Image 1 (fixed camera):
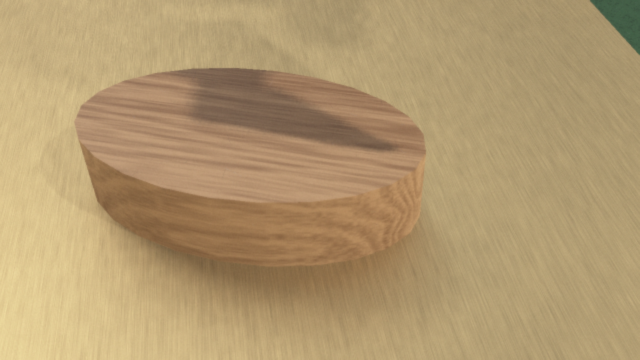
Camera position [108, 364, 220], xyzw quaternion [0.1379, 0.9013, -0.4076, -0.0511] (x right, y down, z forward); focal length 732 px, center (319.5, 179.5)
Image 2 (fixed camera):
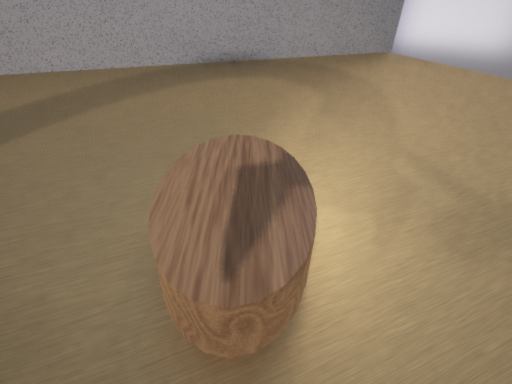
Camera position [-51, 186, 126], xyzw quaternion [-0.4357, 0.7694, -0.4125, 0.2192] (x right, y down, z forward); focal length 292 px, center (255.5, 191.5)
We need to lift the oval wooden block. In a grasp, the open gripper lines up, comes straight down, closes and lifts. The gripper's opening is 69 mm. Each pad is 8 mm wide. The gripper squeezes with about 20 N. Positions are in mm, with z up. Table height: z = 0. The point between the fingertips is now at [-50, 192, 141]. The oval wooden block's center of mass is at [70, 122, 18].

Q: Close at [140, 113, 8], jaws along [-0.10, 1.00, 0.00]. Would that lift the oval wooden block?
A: No
